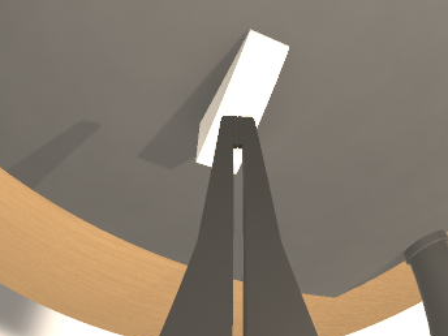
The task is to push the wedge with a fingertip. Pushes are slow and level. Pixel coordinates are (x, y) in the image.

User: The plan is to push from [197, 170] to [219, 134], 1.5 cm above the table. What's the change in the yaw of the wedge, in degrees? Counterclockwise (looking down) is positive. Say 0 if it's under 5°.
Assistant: 0
